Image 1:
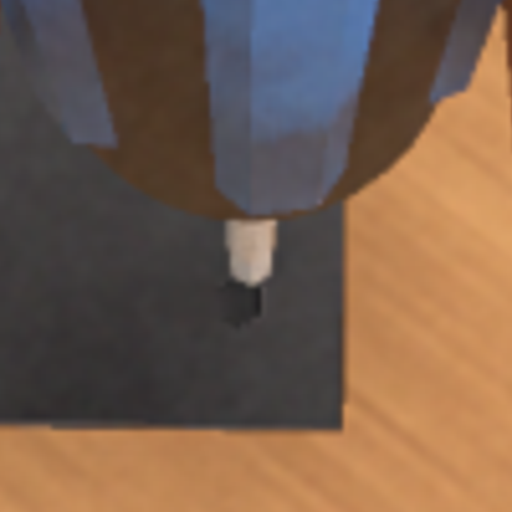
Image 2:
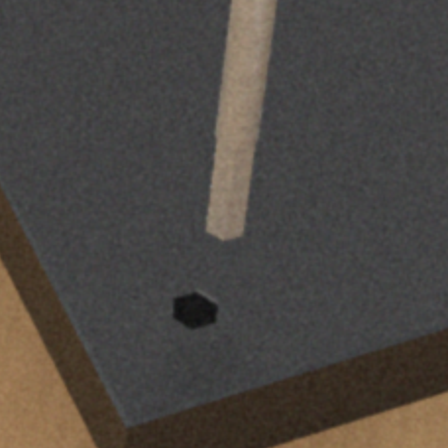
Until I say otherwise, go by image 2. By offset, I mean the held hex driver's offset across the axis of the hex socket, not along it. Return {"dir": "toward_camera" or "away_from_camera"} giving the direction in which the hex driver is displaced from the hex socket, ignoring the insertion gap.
{"dir": "away_from_camera"}
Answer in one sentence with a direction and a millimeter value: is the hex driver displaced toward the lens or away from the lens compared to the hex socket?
It is displaced 1 mm away from the lens.
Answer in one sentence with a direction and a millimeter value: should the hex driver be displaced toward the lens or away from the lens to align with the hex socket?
It should be displaced 1 mm toward the lens.
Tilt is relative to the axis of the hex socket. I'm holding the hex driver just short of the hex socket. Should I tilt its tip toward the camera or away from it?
Away from the camera.
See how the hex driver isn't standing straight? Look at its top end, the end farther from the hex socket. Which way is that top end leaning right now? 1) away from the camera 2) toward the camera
1
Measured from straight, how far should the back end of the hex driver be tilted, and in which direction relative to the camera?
7°, toward the camera
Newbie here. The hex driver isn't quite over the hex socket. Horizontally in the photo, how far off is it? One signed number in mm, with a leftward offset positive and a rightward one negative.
-2 mm
